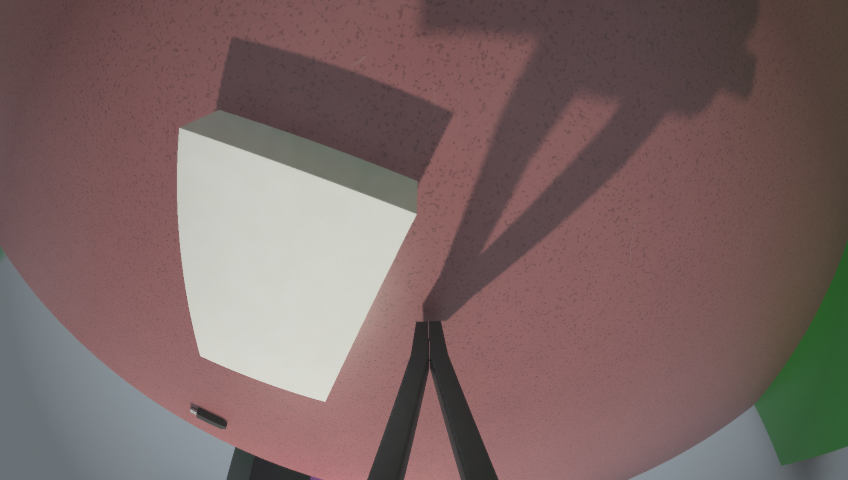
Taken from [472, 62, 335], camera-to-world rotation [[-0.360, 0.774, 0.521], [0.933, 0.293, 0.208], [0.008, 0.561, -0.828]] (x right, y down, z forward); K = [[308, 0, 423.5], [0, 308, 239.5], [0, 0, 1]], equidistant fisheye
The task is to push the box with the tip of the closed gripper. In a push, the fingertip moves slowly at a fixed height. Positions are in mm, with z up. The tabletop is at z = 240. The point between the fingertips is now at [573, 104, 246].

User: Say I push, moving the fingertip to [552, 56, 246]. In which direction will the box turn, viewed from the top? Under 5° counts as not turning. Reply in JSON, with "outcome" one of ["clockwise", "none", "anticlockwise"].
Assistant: {"outcome": "anticlockwise"}

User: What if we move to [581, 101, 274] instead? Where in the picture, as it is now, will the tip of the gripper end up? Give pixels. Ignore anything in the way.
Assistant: [416, 391]

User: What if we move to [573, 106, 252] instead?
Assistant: [434, 341]

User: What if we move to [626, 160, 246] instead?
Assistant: [480, 396]

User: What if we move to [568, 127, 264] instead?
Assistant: [483, 365]
